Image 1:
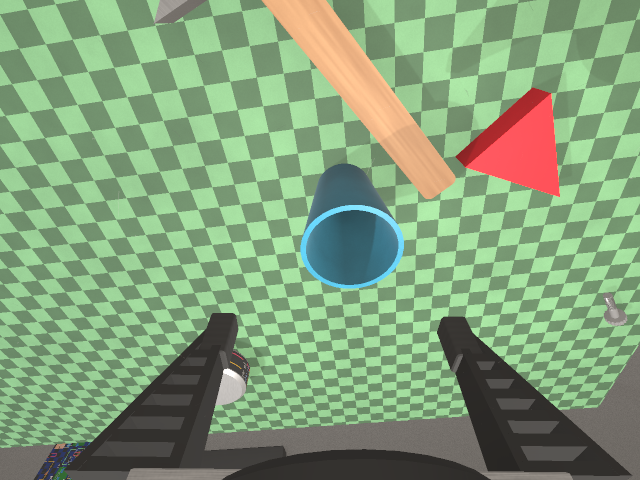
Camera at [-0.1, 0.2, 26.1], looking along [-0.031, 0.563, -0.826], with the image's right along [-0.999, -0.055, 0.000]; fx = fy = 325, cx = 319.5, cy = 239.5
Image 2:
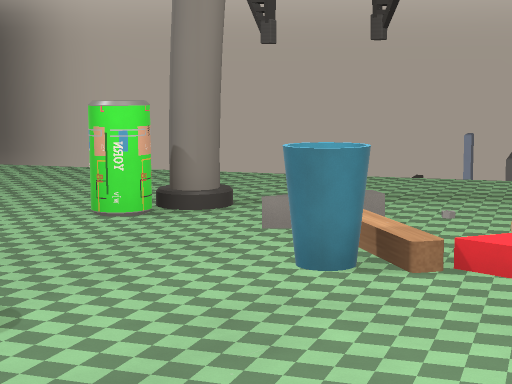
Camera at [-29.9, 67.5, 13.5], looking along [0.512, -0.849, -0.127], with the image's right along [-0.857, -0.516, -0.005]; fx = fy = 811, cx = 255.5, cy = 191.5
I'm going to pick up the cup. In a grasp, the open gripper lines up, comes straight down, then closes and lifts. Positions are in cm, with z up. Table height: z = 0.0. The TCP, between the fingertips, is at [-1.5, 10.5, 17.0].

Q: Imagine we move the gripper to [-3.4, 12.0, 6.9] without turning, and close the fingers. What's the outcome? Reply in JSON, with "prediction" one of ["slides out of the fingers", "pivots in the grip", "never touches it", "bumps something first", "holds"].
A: {"prediction": "holds"}
